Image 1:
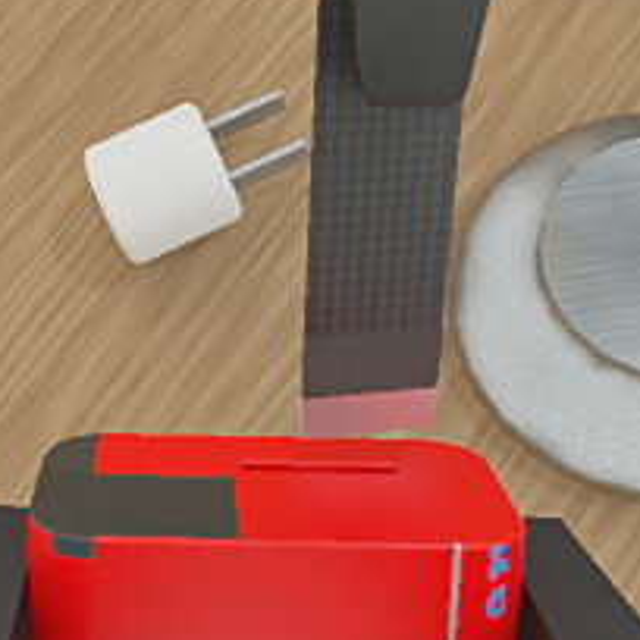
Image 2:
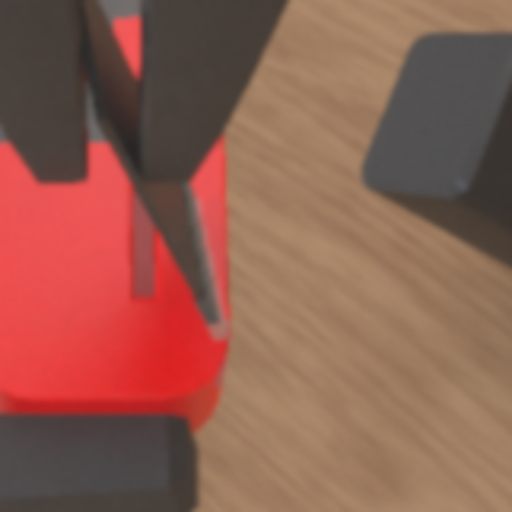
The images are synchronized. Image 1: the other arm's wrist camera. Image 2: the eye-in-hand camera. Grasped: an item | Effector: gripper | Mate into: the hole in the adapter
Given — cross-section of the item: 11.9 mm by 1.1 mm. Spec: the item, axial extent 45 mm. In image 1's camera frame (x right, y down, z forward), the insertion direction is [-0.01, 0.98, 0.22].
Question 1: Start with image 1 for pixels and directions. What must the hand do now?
Swing the item's rear end 12° to the far side, pivoting on its tip. Twist it 10° clockwise, as seen from its rear end. Shift the item 4 mm left and 6 mm to the near side. Then slide it straight in.

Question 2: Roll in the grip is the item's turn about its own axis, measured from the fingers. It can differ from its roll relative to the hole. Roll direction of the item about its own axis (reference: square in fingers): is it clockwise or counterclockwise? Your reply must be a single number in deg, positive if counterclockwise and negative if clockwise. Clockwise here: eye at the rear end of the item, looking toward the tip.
10
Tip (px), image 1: (366, 429)
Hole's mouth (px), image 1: (319, 466)
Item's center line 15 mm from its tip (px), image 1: (377, 276)
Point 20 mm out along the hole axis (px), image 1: (329, 234)
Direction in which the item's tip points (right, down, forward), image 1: [0.01, 0.91, 0.41]
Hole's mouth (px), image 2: (144, 223)
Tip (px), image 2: (207, 270)
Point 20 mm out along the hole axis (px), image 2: (147, 131)
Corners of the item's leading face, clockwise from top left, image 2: (187, 205), (200, 202), (228, 337), (215, 340)
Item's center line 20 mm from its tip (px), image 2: (161, 181)
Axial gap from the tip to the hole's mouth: 1 mm
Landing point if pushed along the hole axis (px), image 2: (206, 275)
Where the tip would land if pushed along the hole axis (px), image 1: (365, 444)

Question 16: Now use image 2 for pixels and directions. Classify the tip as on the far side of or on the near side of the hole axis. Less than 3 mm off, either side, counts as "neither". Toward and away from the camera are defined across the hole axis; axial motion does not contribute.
Near side
